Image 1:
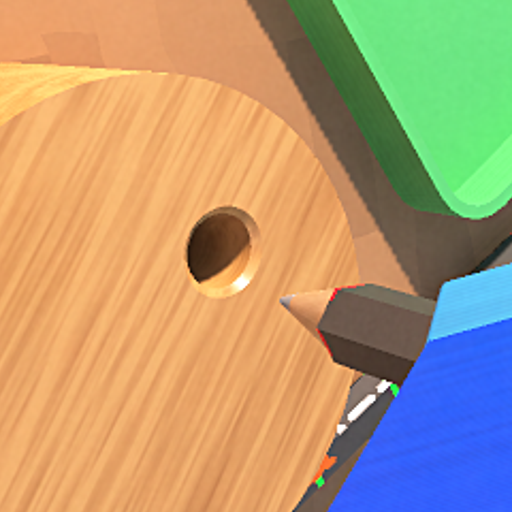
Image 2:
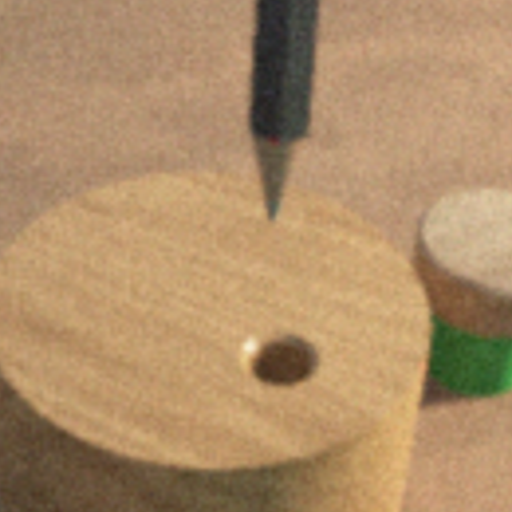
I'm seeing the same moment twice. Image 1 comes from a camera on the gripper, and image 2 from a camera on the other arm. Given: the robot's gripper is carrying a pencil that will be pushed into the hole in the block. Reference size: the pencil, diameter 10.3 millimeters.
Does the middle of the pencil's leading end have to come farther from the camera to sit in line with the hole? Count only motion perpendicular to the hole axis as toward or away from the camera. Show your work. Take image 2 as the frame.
Image 2: leading end at (272, 220), hole at (280, 358)
Image 1: leading end at (283, 300), hole at (223, 251)
Let g be the gap along the axis, d the offset away from image 2's camera, and s the offset to the right in image 2
s ≈ -3.4 mm
In image 2 it looks 21.5 mm out along the axis: 0.73 g + 0.68 d + 0.01 s = 21.5
In image 1 it looks 9.0 mm out along the axis: 0.55 g - 0.82 d - 0.16 s = 9.0
Solving: g = 24.1 mm, d = 5.8 mm
Answer: no

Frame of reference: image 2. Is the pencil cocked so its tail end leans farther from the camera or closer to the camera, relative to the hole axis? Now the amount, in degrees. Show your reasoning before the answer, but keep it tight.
If it were straight, the pencil would be seen about 52° from end-on
It's seen about 56° from end-on
Its tail end leans 56 - 52 = 4° farther from the camera, so its leading end points closer to the camera
Answer: 4° farther

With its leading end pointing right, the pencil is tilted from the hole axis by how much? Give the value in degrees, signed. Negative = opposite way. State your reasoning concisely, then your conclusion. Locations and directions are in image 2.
Leading end at (272, 220)
30 mm back along its center line: (283, 50)
If it were straight, that would be at (286, 58)
The difference has a component of 3.5 px left
At about 6.86 px/mm, that's 3.5 / 6.86 = 0.5 mm
Its tail end leans asin(0.5 / 30) = 1° that way, so its leading end points right
Answer: 1
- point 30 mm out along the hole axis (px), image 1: (348, 278)
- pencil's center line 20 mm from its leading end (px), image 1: (366, 326)
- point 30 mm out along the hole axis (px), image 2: (294, 215)
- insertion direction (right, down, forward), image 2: [-0.07, 0.76, 0.64]
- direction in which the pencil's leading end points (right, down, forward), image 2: [-0.06, 0.81, 0.58]
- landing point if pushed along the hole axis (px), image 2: (262, 332)
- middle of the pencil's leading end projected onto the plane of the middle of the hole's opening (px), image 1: (186, 276)

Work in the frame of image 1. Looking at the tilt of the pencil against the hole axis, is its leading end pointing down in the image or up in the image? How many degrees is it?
2° up
